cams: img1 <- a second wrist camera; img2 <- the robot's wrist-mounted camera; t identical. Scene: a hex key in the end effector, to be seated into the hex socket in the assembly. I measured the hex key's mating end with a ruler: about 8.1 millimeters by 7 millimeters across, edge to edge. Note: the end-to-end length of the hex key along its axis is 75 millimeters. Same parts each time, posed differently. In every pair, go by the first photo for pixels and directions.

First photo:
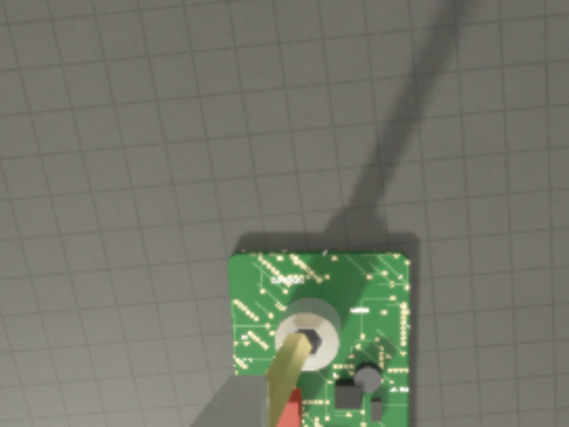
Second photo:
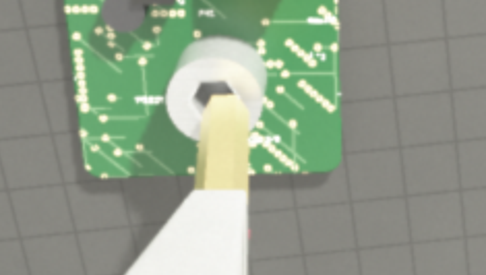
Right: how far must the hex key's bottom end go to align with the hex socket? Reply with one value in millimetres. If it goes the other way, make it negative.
2.3

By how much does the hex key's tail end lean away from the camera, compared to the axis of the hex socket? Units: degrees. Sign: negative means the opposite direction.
-2
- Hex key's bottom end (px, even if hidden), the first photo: x=296, y=345
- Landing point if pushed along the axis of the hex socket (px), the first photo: x=297, y=340
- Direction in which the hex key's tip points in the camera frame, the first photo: [0.08, -0.28, 0.96]
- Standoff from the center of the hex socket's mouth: 3.1 mm

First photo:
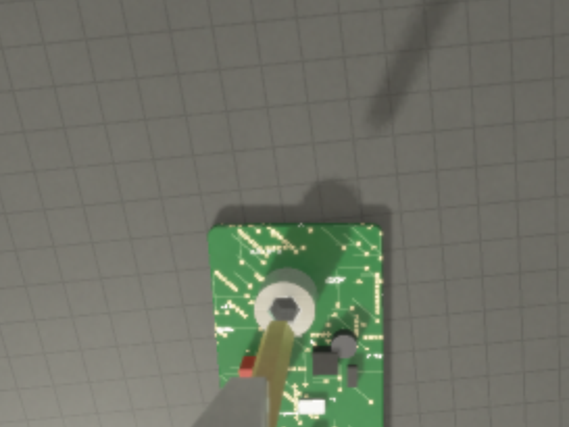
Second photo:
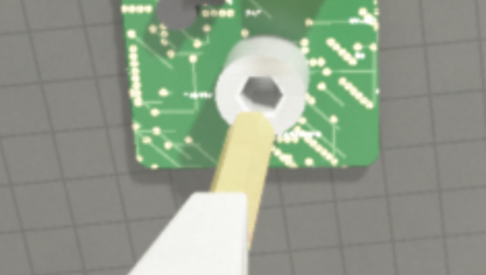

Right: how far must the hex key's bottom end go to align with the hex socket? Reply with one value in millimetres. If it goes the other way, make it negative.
0.0

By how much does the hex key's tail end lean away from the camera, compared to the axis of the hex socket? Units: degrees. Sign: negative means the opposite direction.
0
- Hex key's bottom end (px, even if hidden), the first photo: x=279, y=332
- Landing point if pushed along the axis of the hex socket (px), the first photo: x=284, y=310
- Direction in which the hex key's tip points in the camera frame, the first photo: [-0.02, -0.35, 0.94]
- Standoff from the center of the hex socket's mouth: 13.7 mm
